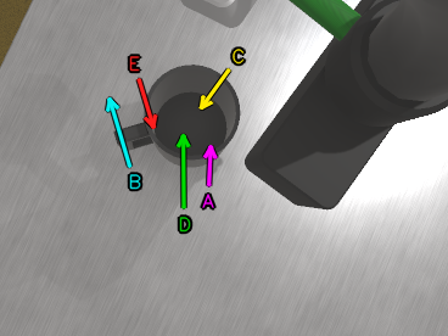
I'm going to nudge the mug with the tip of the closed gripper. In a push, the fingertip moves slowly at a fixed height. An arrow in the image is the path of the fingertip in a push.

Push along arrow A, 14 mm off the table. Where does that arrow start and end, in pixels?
From [208, 184] to [210, 147]

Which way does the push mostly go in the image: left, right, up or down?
up

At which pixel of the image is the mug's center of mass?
[184, 124]

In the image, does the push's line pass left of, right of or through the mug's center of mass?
Right of it

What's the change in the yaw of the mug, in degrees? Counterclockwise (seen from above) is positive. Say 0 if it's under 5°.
30
